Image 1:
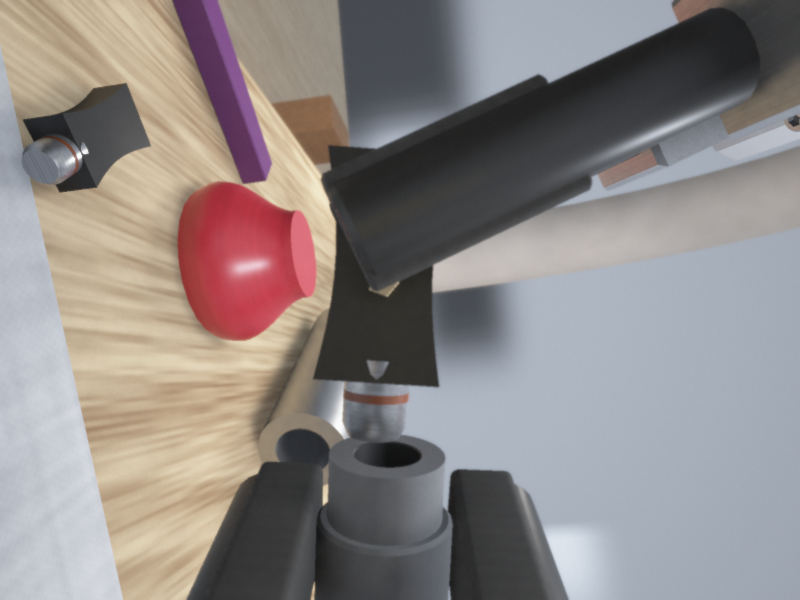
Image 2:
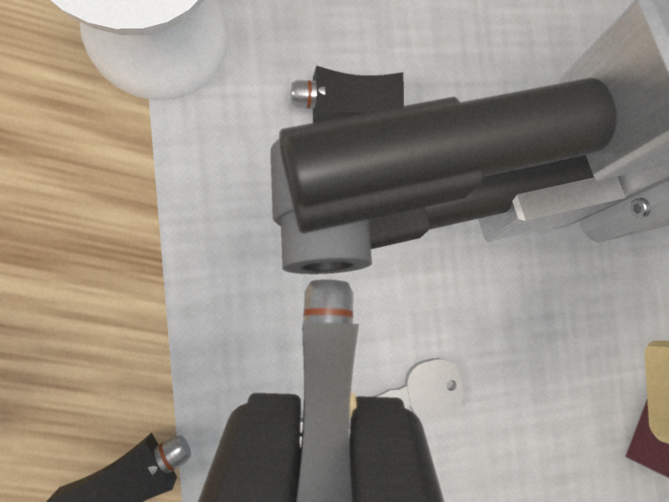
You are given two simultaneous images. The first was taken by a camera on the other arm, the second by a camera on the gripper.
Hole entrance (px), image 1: [387, 453]
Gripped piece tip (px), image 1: [373, 435]
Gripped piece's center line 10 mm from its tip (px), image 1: [378, 366]
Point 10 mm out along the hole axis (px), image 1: [390, 386]
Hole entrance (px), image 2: [327, 266]
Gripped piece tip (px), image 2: [329, 283]
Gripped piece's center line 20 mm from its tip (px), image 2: [325, 391]
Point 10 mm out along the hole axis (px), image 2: [330, 320]
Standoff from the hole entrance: 2.8 mm
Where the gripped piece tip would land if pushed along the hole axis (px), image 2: [328, 268]
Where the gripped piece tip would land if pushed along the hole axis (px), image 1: [372, 454]
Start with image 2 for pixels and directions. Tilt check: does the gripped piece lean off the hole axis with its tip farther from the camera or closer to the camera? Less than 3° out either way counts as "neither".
neither
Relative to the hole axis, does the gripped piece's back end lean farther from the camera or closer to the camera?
Closer
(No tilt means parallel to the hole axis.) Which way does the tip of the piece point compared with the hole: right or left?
Right
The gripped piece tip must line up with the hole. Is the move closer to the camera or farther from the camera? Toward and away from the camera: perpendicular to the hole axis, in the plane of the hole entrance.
Closer
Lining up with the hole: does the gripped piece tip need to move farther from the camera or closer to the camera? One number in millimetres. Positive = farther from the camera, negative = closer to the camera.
-2.2
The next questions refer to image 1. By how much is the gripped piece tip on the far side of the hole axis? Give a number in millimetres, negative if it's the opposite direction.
-0.4
